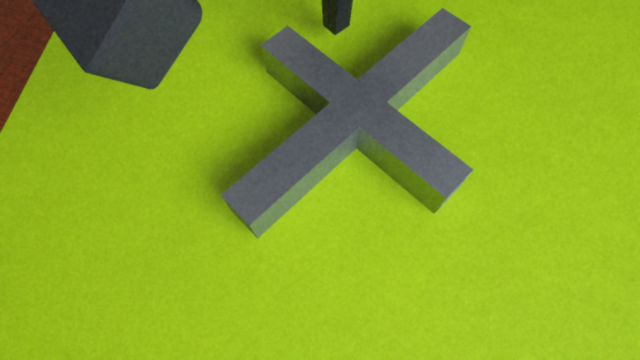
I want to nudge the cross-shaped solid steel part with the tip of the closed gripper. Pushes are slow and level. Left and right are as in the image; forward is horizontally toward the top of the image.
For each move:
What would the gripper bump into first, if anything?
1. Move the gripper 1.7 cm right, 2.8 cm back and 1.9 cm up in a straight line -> Nothing
